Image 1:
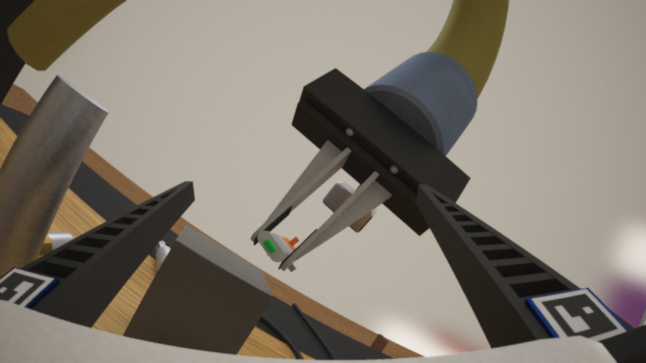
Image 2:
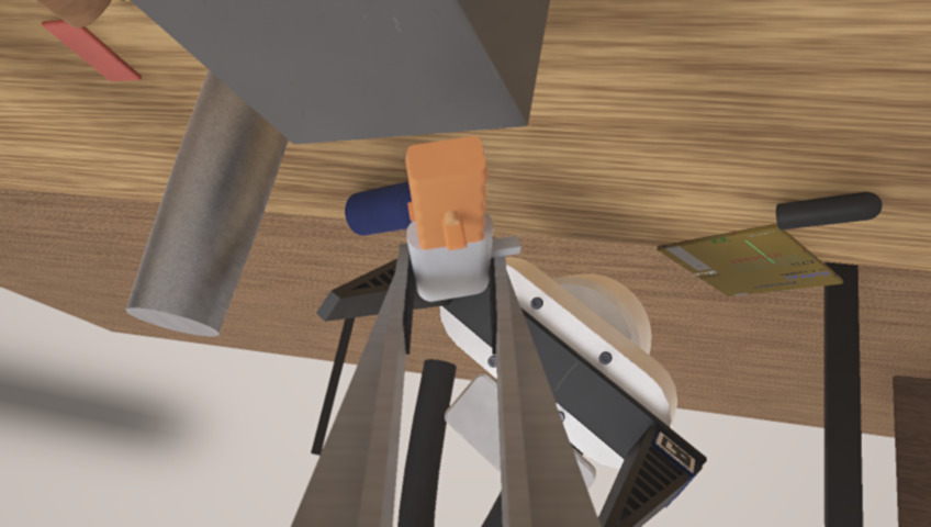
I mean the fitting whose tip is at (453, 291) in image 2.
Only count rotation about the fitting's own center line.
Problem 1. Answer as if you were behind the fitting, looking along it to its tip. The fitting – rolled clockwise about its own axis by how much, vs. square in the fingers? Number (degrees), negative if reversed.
-9.9
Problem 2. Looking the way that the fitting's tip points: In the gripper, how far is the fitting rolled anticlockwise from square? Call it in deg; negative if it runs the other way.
9.9
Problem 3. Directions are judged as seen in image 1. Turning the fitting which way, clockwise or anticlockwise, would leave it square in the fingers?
anticlockwise
